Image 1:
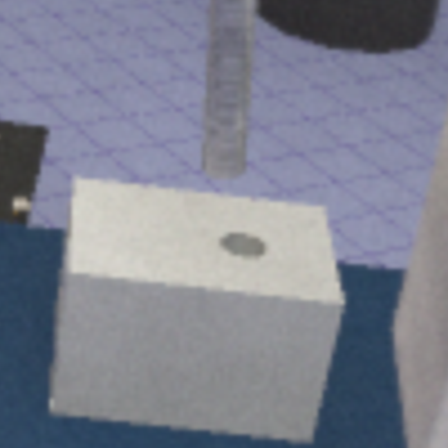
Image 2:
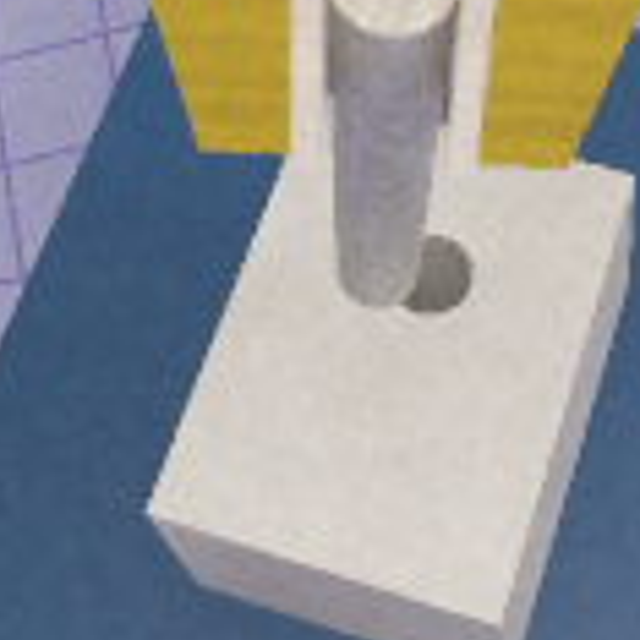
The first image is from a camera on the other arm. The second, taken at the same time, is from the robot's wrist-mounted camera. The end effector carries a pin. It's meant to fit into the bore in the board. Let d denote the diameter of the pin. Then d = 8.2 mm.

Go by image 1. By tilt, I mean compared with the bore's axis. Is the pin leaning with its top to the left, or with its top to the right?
Top to the left

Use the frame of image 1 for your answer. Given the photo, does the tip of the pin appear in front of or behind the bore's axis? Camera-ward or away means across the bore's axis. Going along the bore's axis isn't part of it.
behind

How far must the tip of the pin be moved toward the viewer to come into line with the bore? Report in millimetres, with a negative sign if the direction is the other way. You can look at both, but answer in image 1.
1.6

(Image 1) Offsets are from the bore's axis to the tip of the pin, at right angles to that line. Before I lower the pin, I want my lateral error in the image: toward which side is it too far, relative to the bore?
The left.

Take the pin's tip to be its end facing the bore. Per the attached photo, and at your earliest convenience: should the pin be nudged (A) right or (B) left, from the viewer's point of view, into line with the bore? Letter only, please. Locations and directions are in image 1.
A

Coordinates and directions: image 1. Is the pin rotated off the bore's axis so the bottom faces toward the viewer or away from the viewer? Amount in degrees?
10 degrees away

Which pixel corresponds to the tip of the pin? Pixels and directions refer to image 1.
(223, 167)

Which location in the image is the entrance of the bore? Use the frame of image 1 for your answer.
(243, 245)

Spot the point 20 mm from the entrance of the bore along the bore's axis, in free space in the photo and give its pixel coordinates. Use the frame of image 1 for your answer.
(262, 150)

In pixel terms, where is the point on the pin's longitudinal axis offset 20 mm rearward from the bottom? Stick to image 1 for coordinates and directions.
(228, 75)

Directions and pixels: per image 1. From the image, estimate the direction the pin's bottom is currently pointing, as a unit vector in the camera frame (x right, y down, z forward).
[0.00, 0.75, 0.66]

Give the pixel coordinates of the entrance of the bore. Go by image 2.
(430, 274)

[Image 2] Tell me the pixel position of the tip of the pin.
(377, 268)

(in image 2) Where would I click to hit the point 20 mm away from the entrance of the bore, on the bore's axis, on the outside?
(416, 197)

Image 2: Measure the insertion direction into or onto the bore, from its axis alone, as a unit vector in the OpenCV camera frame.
[0.08, 0.49, 0.87]

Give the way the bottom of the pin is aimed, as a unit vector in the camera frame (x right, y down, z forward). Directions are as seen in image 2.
[-0.03, 0.34, 0.94]

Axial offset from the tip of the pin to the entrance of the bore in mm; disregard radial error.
14.5 mm

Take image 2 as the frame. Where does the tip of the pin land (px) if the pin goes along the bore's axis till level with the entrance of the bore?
(390, 320)

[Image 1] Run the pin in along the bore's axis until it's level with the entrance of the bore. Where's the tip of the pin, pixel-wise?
(210, 235)
